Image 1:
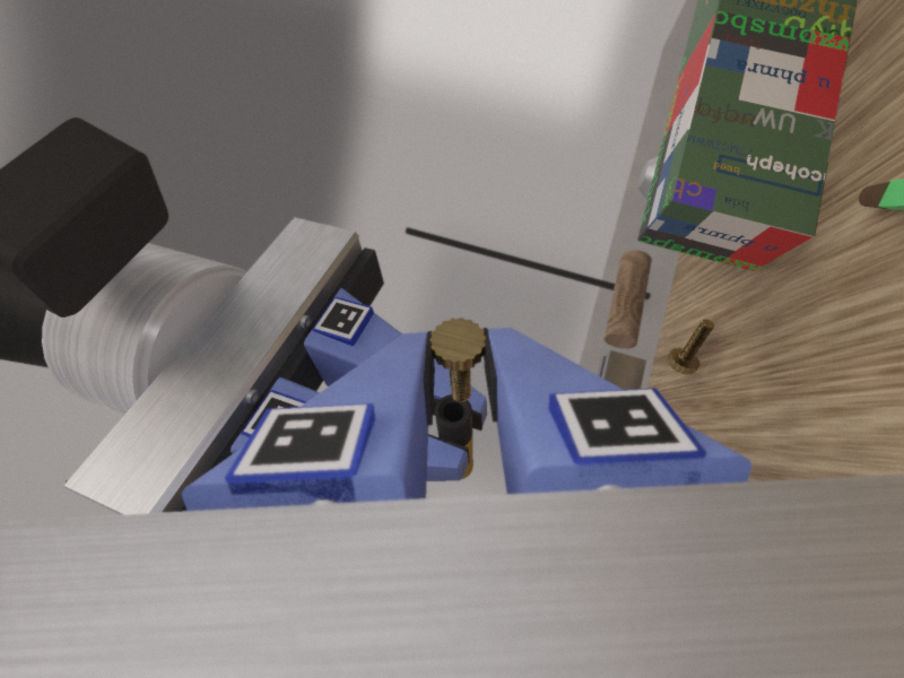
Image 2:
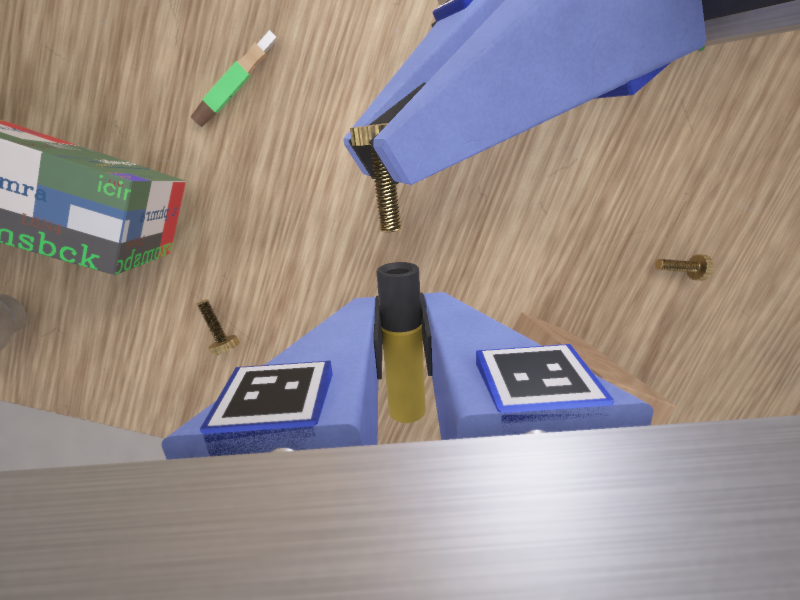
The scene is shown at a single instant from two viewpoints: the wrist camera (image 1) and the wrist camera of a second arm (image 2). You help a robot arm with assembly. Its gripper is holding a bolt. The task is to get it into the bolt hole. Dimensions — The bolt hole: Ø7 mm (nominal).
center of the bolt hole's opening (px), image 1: (453, 410)
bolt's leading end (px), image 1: (461, 394)
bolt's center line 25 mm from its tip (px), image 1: (458, 343)
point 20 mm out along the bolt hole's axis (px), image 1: (450, 378)
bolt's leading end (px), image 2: (390, 229)
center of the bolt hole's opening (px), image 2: (397, 268)
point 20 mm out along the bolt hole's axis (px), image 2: (392, 195)
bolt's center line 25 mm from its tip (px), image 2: (379, 131)
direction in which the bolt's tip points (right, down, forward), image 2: [0.10, 0.91, 0.41]
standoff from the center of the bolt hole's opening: 10.4 mm
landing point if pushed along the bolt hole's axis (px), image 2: (393, 265)
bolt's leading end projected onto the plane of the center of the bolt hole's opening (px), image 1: (462, 409)
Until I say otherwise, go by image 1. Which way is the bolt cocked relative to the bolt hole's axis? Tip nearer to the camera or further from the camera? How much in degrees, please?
nearer, 2.8°
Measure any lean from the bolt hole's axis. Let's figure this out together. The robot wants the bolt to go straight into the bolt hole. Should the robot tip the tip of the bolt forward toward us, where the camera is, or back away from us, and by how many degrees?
Back away from us, 2.8 degrees.
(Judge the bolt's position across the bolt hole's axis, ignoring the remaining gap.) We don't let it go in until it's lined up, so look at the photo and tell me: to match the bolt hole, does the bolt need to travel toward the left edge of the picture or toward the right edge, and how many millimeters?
Toward the left edge, 2.8 mm
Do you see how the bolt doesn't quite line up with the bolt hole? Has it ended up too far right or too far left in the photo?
It's ended up too far right.
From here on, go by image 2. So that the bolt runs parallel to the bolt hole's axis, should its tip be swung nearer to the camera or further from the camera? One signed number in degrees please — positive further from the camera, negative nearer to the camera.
-1.3
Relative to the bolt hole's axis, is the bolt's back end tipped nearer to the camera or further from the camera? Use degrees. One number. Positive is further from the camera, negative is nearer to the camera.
-1.3
